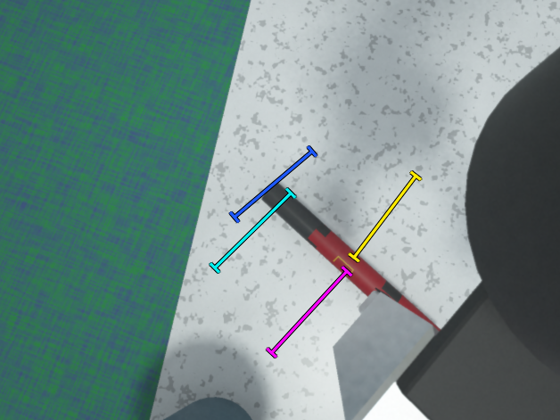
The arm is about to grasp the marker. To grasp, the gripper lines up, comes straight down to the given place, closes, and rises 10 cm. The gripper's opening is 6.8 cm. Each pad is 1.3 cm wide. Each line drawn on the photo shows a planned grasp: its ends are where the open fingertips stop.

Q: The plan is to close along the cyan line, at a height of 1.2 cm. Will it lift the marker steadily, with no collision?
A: No
